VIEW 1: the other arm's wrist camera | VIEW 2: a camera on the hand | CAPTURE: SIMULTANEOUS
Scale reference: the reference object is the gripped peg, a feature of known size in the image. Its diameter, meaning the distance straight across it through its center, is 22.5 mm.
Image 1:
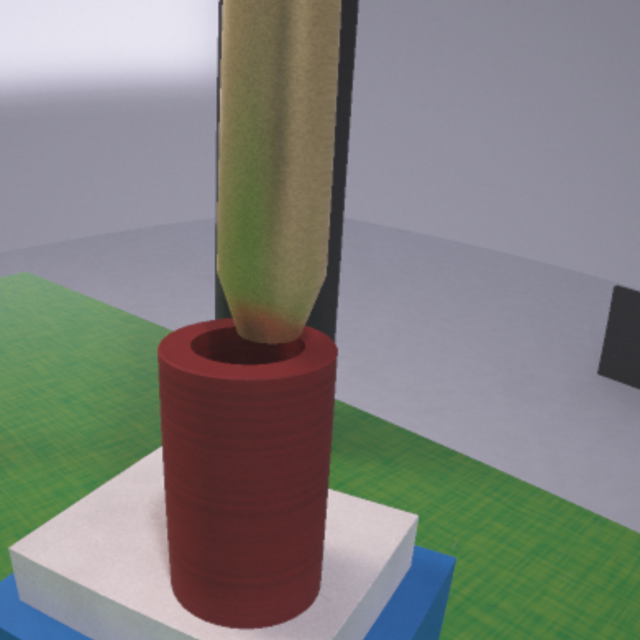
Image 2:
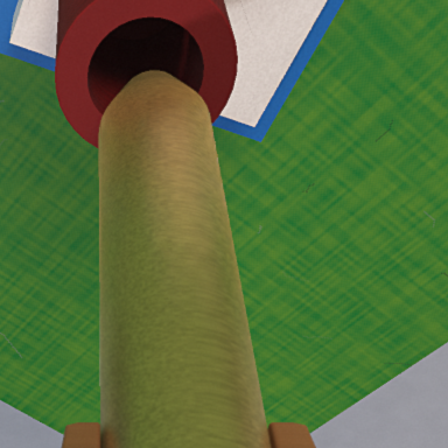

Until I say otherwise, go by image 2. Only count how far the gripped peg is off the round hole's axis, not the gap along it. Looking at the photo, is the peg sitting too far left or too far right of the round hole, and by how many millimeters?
Too far right, 1 mm

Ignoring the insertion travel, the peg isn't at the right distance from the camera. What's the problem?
It's too far from the camera.
